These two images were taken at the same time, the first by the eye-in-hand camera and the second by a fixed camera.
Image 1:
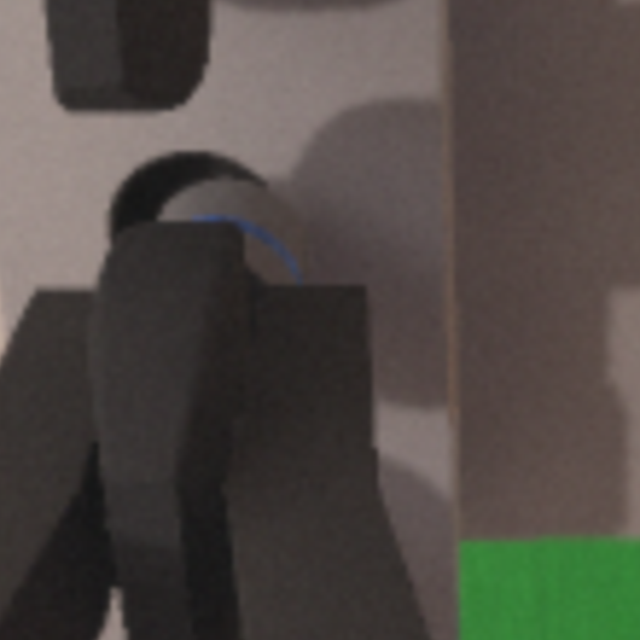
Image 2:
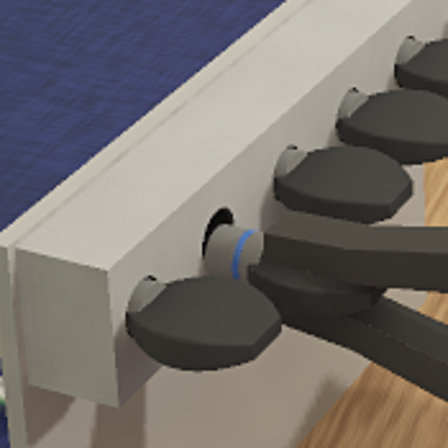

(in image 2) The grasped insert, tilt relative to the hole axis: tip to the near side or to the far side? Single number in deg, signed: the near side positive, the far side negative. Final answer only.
1
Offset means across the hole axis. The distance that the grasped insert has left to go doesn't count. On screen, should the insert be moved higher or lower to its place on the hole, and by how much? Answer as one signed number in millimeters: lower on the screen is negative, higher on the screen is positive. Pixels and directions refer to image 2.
+3 mm
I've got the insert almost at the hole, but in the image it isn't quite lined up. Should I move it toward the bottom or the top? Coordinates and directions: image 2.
top
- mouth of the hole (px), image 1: [196, 233]
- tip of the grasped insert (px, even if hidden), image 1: [231, 248]
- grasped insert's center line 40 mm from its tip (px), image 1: [163, 519]
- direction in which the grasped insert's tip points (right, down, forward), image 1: [-0.04, -0.46, 0.89]
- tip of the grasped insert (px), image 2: [217, 249]
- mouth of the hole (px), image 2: [218, 237]
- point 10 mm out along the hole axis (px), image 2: [253, 245]
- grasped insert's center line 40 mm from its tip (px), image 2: [361, 282]
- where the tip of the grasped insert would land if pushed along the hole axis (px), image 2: [216, 249]
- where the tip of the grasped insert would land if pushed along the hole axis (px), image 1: [232, 246]
